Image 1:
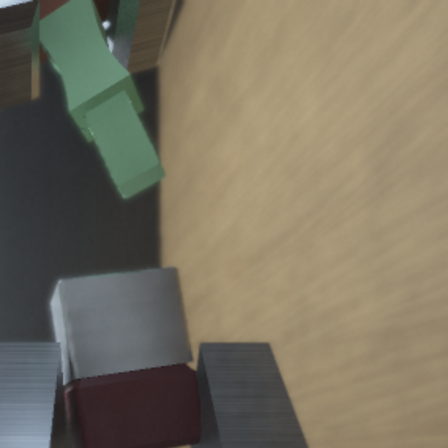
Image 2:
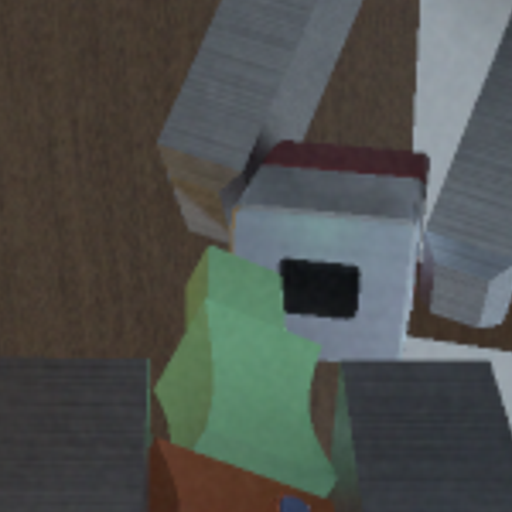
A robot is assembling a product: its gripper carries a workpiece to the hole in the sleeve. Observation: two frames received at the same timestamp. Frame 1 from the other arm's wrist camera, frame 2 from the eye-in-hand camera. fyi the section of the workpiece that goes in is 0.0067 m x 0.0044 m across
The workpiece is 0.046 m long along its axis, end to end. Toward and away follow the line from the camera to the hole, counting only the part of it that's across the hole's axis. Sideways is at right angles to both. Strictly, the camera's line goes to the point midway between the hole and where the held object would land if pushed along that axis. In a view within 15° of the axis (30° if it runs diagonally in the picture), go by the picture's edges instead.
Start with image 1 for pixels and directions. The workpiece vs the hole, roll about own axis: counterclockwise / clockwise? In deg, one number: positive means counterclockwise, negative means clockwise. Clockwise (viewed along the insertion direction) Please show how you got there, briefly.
Across its tip, its midline runs from (120, 194) to (164, 170)
Matched to the hole, that would run from (120, 189) to (163, 175)
So it's rolled about 25° clockwise
Answer: -25

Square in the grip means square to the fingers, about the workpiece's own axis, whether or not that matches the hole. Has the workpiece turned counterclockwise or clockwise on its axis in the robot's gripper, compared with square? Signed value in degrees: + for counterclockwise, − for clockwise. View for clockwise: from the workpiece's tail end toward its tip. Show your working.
Across its tip, its midline runs from (120, 194) to (164, 170)
Square in the fingers, that would run from (120, 189) to (163, 175)
So it's rolled about 25° clockwise
Answer: -25

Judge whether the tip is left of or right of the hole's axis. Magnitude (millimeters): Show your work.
Tip at (142, 182), hole at (110, 284)
Gap along the axis ≈ 12.5 mm
Pushed straight in, it lands at (156, 271)
Its miss has a component of 47.9 px right
Scale that way ≈ 7.16 px/mm
Offset = 47.9 / 7.16 = 6.7 mm
Answer: Right, 6.7 mm

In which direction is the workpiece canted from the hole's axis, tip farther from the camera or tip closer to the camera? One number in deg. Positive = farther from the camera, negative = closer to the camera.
-8

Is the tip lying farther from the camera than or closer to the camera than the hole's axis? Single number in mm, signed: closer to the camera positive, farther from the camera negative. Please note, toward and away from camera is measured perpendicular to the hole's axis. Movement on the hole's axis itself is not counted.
3.5

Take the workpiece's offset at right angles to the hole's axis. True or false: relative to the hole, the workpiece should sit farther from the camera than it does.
True

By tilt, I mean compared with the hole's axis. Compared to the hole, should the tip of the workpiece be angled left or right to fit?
Left.

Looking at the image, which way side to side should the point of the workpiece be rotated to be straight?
Left
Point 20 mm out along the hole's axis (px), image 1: (88, 149)
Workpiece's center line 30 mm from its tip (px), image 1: (60, 11)
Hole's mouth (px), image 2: (317, 289)
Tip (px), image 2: (233, 279)
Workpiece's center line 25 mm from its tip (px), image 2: (241, 484)
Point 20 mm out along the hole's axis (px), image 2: (283, 382)
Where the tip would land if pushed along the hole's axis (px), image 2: (259, 230)
